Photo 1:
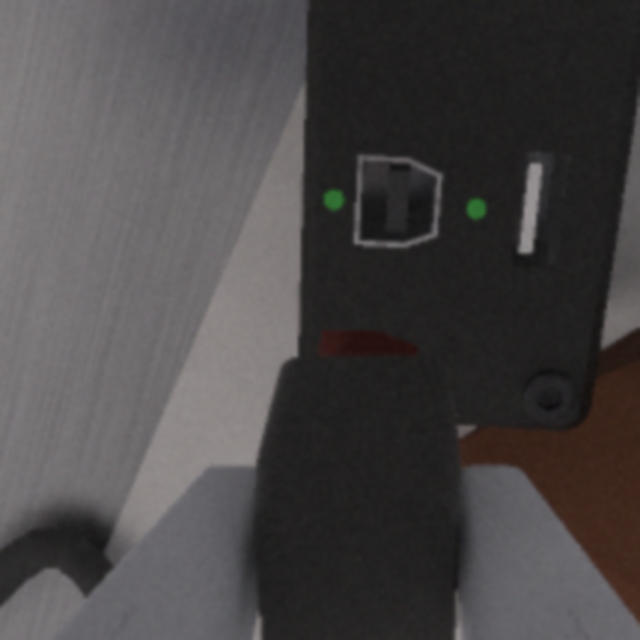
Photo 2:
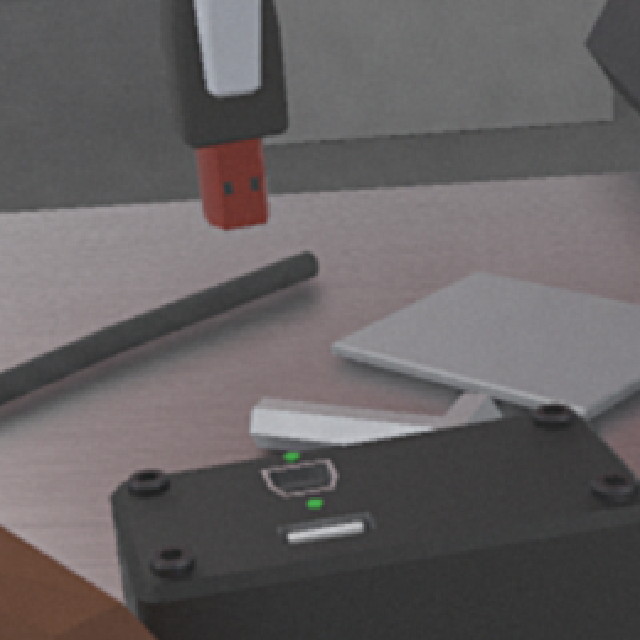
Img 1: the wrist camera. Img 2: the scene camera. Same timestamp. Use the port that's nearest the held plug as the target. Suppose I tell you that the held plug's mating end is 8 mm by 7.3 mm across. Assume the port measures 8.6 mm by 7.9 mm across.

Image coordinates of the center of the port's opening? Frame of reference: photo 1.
(397, 203)
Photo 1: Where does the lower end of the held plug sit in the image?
(370, 378)
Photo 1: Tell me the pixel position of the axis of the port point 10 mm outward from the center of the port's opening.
(397, 228)
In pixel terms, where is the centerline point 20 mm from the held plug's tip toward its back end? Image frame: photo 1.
(362, 501)
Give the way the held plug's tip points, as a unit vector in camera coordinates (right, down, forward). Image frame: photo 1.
[0.01, -0.44, 0.90]
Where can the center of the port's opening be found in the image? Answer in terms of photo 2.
(302, 478)
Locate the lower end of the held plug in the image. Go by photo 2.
(239, 220)
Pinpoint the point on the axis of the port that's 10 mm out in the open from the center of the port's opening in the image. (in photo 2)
(295, 412)
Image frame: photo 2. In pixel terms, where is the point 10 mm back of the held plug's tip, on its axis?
(231, 146)
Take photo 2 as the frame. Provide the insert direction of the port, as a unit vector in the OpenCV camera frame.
[0.12, 0.93, 0.36]
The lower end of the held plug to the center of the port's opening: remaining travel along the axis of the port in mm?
37.6 mm
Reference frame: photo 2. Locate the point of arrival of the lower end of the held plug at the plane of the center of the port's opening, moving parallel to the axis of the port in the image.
(266, 479)
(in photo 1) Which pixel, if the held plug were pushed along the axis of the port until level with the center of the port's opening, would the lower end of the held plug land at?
(379, 244)
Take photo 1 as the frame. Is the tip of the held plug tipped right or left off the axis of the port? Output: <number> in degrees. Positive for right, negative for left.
0
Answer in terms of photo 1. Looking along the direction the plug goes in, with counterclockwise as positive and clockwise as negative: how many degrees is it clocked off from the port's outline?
4°
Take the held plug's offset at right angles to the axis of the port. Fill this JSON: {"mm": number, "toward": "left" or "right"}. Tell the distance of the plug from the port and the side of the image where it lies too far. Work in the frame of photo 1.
{"mm": 2.0, "toward": "left"}
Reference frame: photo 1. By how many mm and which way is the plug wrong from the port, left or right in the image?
2.0 mm left
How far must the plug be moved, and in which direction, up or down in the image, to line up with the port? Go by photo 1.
4.5 mm up
